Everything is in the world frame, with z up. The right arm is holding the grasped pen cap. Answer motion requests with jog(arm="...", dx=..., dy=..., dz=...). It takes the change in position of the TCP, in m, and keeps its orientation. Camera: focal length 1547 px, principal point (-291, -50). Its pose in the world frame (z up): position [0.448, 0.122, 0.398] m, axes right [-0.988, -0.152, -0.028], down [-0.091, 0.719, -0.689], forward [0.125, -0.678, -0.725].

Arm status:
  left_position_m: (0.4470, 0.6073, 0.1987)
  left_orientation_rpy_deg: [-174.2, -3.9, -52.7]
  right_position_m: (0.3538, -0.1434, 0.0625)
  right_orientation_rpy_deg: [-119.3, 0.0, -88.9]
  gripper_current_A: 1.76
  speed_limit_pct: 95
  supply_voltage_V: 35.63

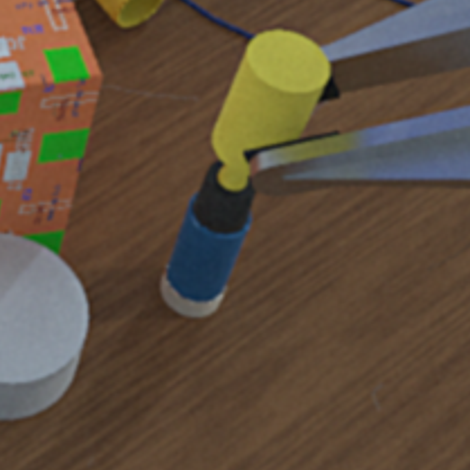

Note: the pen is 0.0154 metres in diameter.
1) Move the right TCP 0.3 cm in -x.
jog(arm="right", dx=-0.0030, dy=0.0000, dz=0.0000)

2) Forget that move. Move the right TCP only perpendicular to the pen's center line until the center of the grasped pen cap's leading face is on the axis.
jog(arm="right", dx=0.0003, dy=-0.0032, dz=0.0000)
